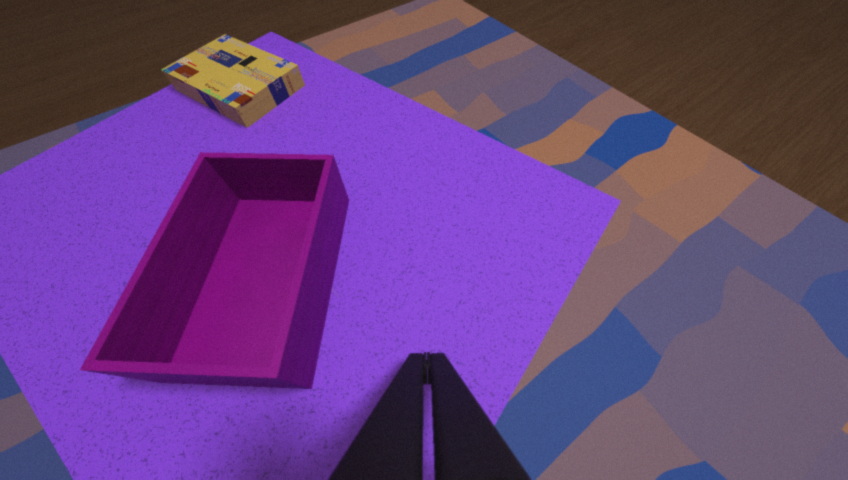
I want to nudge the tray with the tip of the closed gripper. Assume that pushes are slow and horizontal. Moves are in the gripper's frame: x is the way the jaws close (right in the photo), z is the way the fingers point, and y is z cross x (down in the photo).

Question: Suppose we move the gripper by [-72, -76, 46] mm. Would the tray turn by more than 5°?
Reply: Yes.

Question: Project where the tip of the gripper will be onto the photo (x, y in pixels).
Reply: [311, 214]
